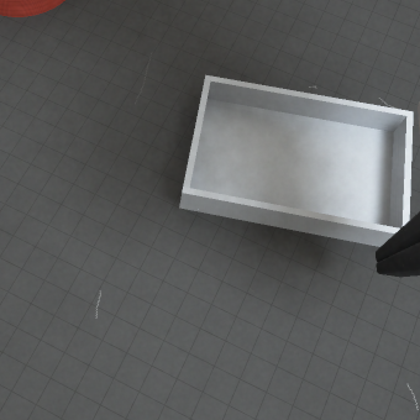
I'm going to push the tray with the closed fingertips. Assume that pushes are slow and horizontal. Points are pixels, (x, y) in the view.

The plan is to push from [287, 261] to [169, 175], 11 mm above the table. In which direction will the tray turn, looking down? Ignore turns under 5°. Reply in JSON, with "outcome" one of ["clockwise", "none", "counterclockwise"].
{"outcome": "clockwise"}
